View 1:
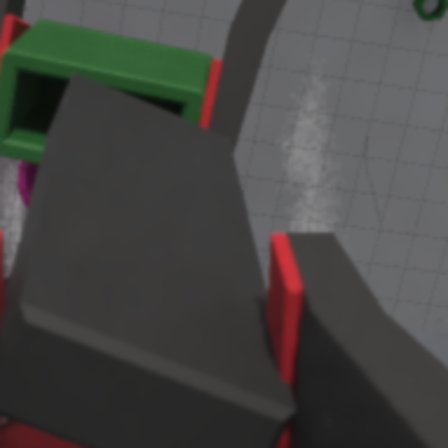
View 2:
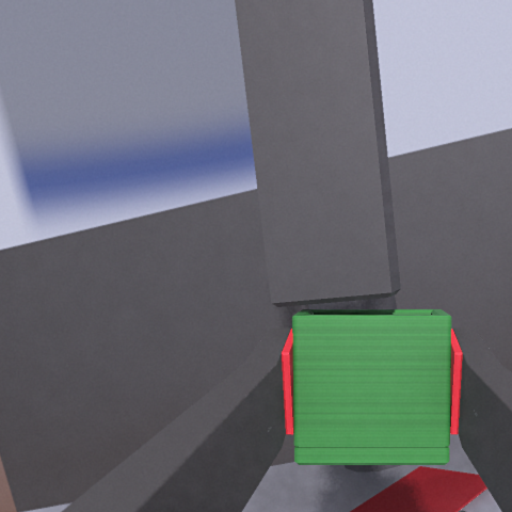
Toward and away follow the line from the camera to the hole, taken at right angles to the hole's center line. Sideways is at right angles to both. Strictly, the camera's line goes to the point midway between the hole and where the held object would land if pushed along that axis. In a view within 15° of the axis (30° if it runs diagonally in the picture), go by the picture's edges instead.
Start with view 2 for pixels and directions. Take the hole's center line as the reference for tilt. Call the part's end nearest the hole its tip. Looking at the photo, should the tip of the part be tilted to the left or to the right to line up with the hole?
To the left.
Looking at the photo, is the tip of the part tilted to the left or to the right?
To the right.
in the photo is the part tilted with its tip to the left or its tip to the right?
right
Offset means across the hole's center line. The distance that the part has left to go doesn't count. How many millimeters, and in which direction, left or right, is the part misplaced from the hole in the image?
9.4 mm, left
